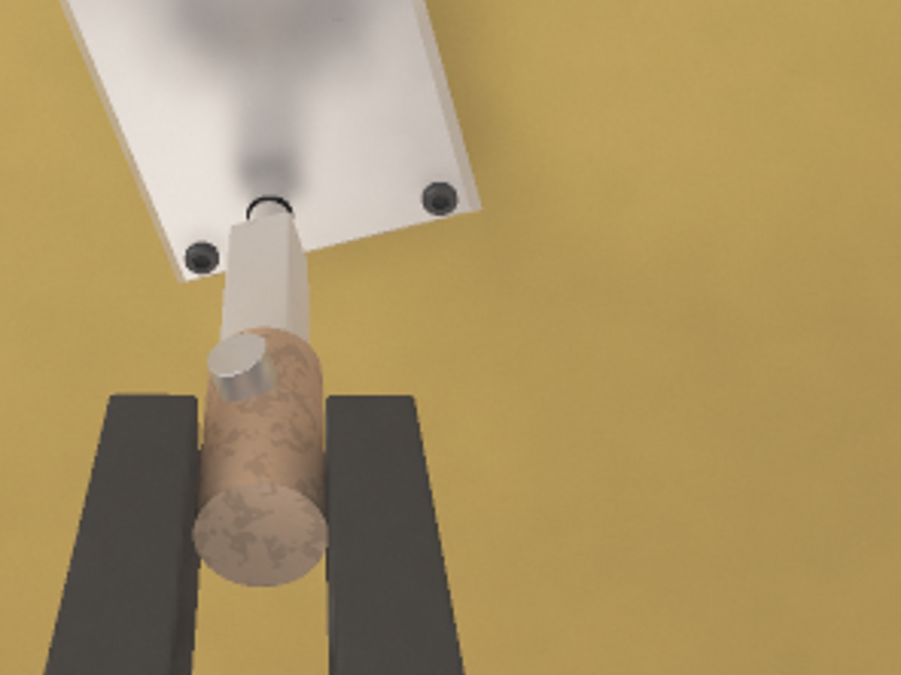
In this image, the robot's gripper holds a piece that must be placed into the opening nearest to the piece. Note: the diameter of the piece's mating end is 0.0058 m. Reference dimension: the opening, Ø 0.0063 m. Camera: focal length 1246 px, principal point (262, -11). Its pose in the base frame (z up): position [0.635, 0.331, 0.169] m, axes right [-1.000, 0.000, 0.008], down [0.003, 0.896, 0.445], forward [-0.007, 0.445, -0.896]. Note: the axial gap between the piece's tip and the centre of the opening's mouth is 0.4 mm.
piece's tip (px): (269, 217)
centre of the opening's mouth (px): (269, 214)
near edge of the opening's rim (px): (269, 197)
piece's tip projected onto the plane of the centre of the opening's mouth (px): (269, 216)

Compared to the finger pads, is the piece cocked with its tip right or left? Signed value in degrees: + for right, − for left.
-0.1

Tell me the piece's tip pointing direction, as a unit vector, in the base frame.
[-0.03, 0.09, -1.00]

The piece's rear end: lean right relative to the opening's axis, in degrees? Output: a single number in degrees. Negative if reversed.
-1.5

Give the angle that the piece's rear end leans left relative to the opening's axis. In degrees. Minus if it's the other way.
1.5

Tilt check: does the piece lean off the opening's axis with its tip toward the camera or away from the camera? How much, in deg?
5.3° away

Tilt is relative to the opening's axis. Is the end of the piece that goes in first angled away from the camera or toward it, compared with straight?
away

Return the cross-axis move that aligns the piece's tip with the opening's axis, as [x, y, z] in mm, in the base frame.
[0.0, -0.2, 0.0]
